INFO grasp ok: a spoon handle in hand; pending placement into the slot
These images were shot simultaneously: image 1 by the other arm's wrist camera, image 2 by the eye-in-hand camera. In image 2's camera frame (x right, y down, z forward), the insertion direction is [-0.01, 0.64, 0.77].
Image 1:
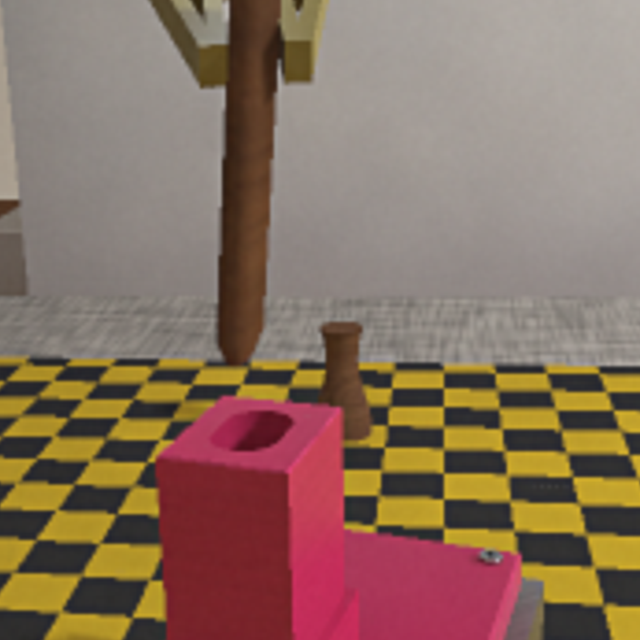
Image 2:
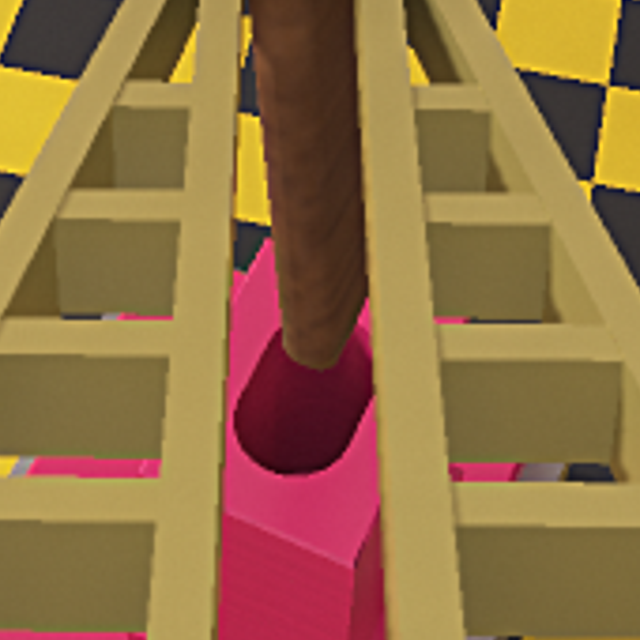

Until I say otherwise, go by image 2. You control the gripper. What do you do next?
Swing the spoon handle's top 5° to the right and 6° toward the viewer, pivoting on its lower end. Then push it straight in.
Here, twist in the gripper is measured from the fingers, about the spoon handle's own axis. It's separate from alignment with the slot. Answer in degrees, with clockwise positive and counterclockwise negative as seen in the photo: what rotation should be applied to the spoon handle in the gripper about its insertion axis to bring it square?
-24°
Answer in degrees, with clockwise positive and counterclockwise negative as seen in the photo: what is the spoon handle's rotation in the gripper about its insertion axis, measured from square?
+24°
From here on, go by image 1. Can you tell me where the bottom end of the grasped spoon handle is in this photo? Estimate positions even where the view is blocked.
(239, 357)
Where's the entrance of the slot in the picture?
(252, 430)
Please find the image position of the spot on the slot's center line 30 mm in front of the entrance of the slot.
(245, 252)
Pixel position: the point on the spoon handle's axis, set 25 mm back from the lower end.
(245, 209)
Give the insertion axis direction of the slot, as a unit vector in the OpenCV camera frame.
[0.06, 0.95, 0.30]
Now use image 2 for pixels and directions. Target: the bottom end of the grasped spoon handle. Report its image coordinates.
(329, 338)
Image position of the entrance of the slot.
(308, 391)
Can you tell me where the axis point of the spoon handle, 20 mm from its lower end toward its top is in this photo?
(319, 198)
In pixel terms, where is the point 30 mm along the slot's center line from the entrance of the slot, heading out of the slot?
(317, 221)
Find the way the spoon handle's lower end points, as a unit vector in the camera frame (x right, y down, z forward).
[0.06, 0.71, 0.70]
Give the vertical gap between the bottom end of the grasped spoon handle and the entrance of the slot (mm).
12.3
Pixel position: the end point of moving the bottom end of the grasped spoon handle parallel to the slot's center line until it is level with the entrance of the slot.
(325, 402)
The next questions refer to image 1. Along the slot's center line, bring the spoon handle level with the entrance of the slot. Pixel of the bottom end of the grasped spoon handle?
(242, 428)
